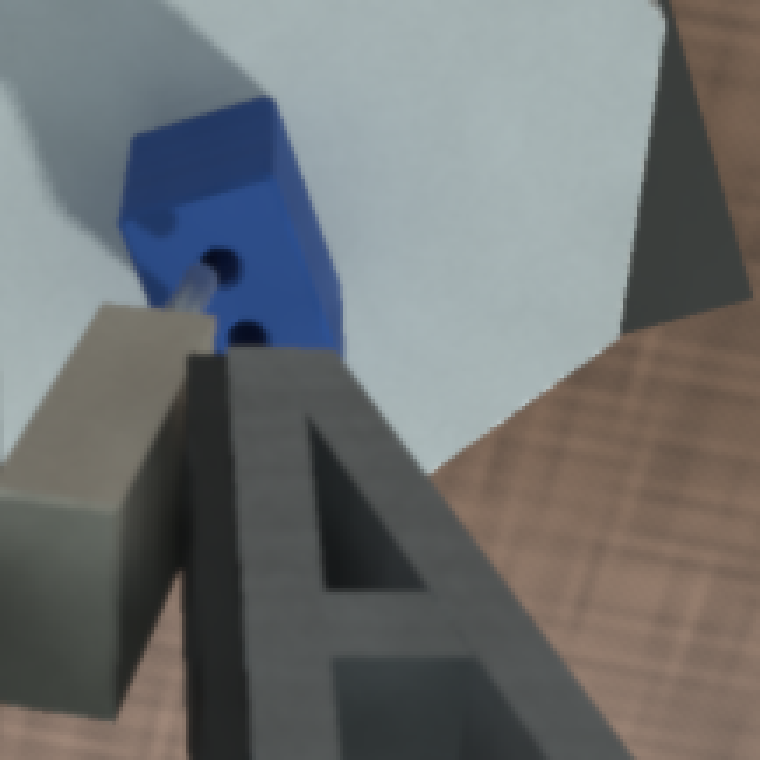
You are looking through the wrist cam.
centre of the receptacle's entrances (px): (232, 304)
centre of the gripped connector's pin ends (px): (198, 320)
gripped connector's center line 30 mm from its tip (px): (70, 569)
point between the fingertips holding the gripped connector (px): (91, 455)
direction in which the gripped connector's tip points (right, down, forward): [0.24, -0.33, 0.91]
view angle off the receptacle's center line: 27°
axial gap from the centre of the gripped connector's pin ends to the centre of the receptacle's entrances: 3.1 mm
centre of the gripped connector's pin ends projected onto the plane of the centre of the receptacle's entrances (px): (200, 296)
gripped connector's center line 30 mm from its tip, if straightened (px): (177, 614)
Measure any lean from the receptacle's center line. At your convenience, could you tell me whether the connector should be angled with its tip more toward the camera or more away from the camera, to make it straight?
Toward
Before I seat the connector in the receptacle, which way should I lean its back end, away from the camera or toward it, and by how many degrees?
Away from the camera, by 3 degrees.
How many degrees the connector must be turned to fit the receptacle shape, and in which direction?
20° counterclockwise
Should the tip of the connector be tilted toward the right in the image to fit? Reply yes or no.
no
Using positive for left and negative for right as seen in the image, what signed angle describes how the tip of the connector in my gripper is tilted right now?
-10°
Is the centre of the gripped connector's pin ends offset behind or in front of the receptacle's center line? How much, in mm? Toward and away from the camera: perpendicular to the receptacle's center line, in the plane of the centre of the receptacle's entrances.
in front, 0.4 mm
